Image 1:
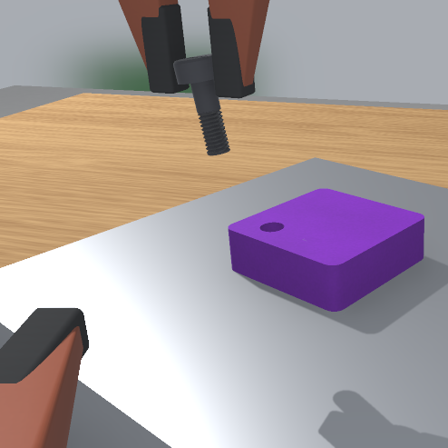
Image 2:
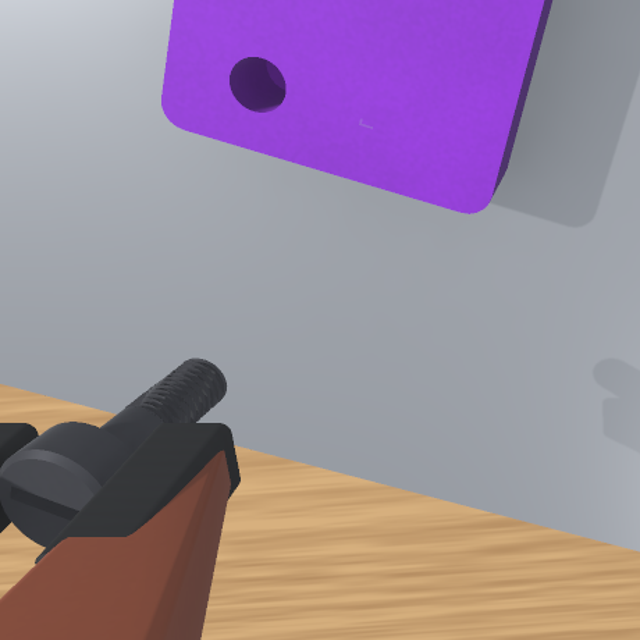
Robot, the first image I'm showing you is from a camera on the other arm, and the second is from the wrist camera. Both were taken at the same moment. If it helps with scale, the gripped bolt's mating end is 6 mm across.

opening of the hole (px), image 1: (272, 227)
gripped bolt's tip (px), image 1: (219, 152)
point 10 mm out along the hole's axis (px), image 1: (269, 196)
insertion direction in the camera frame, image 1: [0.02, 0.93, 0.36]
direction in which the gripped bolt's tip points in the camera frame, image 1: [0.16, 0.94, 0.31]
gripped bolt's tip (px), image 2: (203, 380)
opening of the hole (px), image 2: (257, 85)
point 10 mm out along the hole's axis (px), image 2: (226, 101)
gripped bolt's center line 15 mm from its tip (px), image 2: (114, 454)
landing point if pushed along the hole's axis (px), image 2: (301, 273)
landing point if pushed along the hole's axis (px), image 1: (230, 265)
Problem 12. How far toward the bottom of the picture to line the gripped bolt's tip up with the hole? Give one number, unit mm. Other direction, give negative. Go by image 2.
-27.0
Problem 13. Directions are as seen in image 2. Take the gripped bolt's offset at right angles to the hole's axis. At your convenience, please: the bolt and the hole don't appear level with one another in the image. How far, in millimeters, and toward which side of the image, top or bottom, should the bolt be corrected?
Toward the top, 27.0 mm
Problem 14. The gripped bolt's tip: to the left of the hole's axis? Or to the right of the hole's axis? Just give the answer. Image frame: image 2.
right
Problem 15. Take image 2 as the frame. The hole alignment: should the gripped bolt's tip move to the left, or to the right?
left
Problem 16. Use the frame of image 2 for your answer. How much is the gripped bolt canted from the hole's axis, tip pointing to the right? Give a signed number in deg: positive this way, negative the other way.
9
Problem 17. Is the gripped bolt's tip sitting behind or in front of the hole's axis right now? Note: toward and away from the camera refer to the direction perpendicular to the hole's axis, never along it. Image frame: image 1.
in front
